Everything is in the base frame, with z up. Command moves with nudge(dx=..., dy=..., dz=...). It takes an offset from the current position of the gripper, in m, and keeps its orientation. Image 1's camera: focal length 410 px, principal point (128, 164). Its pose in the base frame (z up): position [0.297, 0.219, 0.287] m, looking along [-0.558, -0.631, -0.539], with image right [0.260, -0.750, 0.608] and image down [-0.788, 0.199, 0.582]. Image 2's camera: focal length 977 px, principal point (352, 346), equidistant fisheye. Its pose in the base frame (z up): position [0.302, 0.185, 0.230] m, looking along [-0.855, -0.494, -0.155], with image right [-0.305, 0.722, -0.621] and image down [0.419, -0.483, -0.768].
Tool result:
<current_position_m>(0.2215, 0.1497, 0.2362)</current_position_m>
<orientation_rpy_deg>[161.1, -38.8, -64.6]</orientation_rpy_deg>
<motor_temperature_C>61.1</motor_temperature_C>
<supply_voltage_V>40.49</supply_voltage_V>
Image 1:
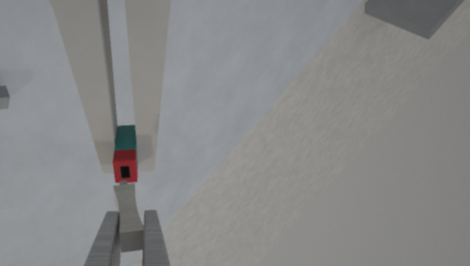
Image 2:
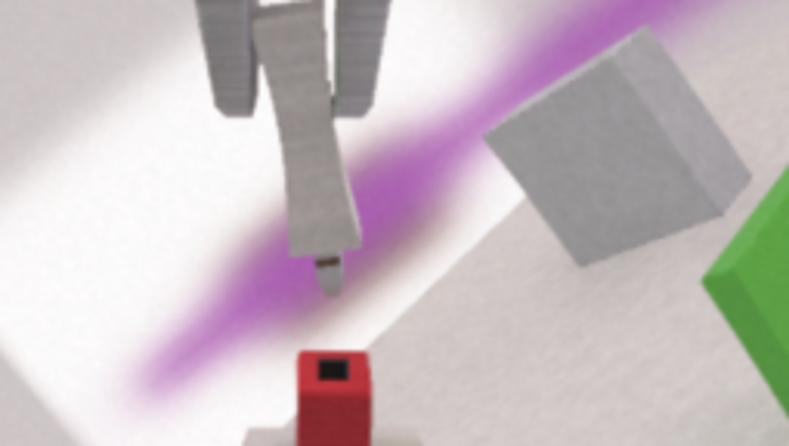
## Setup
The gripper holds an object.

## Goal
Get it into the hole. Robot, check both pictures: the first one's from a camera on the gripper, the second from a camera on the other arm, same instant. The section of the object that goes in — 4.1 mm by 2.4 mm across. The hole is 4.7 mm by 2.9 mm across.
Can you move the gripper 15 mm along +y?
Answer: nudge(dx=0.0000, dy=0.0150, dz=0.0000)
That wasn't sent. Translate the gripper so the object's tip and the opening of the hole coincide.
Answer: nudge(dx=-0.0026, dy=-0.0072, dz=-0.0068)
